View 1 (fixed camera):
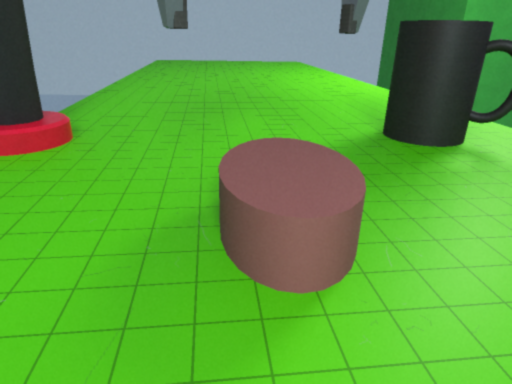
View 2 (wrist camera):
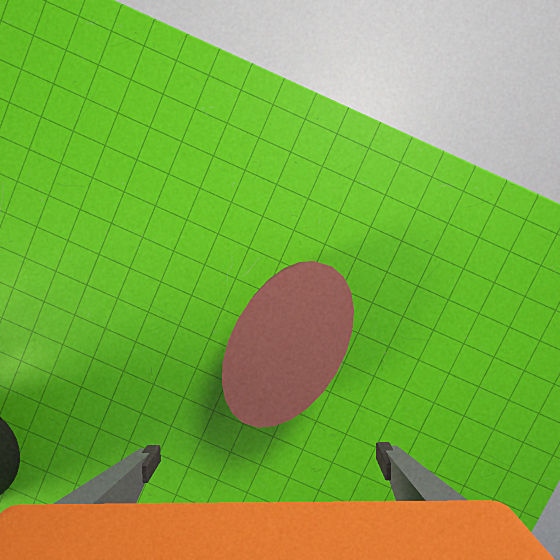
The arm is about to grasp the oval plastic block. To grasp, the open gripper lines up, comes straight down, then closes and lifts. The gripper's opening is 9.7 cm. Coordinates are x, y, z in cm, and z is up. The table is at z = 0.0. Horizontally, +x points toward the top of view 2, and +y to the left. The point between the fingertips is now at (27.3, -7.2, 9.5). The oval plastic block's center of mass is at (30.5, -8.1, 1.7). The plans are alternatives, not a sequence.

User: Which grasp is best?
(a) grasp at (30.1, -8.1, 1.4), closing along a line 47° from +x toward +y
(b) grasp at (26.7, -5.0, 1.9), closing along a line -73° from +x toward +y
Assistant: (a)
